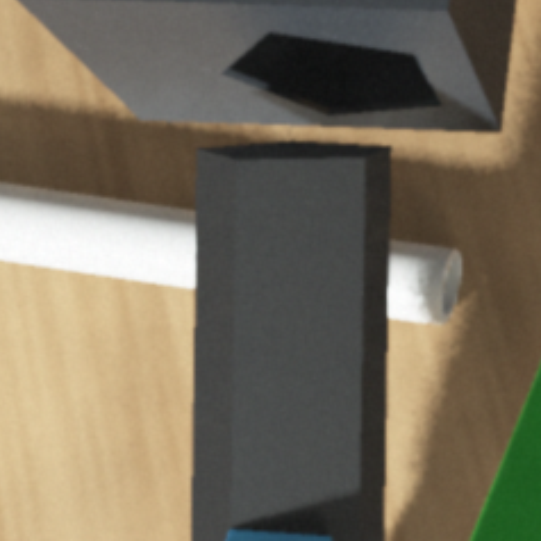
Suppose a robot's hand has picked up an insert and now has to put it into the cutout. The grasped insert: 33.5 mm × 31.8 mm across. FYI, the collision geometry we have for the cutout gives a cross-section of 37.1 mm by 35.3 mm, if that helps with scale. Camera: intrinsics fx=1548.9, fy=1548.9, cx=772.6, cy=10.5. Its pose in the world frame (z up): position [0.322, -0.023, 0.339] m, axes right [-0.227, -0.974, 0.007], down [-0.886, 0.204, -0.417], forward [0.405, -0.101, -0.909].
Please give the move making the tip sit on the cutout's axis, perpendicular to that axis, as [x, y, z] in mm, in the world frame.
[-1.4, -5.2, 2.2]
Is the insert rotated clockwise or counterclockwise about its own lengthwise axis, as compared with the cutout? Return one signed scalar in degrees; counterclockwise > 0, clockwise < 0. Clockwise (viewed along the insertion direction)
-2
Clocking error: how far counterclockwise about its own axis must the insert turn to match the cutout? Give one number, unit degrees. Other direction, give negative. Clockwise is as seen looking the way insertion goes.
2
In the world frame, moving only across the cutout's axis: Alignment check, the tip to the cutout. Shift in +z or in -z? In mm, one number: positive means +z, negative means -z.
2.2
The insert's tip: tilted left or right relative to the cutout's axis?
left
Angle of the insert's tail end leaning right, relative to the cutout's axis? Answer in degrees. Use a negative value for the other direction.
8
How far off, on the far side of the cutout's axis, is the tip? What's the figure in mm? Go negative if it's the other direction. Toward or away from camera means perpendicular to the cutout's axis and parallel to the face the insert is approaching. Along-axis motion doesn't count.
3.8
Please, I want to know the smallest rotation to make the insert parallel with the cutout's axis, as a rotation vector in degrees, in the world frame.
[7, 25, -1]
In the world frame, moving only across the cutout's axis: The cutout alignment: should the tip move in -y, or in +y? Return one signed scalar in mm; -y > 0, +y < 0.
5.2
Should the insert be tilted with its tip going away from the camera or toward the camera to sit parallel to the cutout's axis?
away
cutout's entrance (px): (336, 77)
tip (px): (297, 150)
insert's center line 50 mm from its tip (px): (293, 432)
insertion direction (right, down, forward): [0.04, -0.91, 0.42]
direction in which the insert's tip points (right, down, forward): [0.02, -1.00, -0.01]
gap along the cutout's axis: 13.0 mm
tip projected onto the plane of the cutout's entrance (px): (309, 81)
